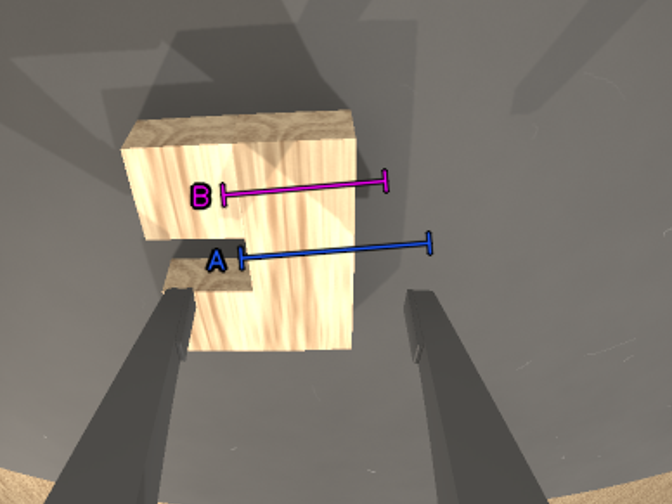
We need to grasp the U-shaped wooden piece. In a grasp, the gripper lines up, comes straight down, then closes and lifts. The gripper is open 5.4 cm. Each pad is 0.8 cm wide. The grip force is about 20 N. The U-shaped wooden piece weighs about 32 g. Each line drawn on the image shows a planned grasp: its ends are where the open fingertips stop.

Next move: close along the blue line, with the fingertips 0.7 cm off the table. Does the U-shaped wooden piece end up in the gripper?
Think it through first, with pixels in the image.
Open fingertips: (241, 258) and (429, 243)
Way in: clear.
The fingers overlap it by 0.7 cm from their tips.
Width at the pads: 2.8 cm
Once gripped, the pads press on it head-on.
Weight: about 32 g
Center of mass: (260, 248), 1.3 cm horizontally from the middle of where it's gripped
The pads can hold that.
Answer: Yes.
